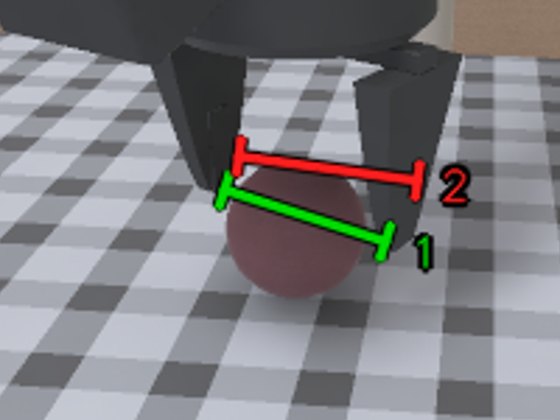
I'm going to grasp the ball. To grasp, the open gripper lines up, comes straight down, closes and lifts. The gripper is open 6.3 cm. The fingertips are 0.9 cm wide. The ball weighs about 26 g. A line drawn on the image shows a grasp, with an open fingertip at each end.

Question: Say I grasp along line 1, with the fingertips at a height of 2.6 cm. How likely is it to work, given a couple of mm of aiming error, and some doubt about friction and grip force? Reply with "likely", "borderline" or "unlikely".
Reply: likely
